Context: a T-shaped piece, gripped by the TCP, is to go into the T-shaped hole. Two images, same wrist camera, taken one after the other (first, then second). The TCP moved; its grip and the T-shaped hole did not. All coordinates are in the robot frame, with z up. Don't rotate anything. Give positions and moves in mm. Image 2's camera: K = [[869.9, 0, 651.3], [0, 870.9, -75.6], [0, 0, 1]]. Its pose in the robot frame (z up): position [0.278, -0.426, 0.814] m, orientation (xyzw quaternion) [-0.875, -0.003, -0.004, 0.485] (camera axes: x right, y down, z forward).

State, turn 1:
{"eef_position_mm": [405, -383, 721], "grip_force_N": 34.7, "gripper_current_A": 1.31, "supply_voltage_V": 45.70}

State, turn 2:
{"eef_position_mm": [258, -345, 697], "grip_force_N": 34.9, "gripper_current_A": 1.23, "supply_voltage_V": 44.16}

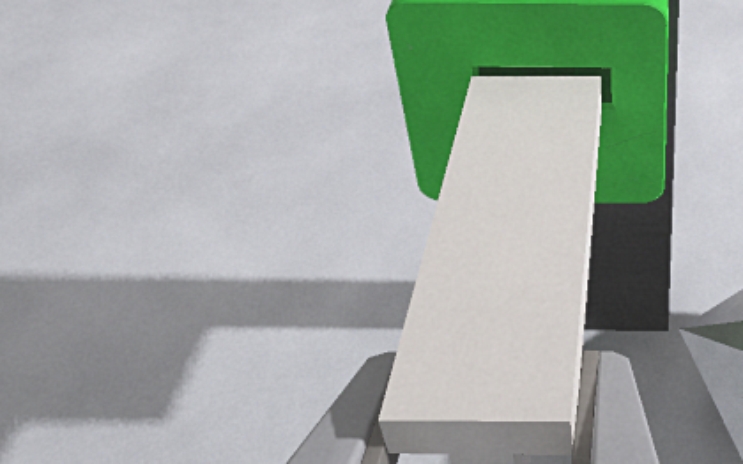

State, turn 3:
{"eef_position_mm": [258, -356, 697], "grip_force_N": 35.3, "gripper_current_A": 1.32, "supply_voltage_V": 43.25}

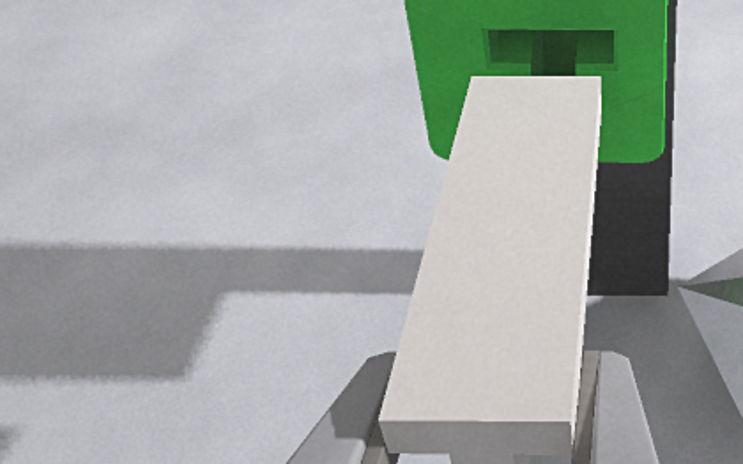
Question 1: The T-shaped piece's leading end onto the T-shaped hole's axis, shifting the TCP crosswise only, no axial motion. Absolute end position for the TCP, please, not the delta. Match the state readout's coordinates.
[259, -356, 698]
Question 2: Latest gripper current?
1.32 A
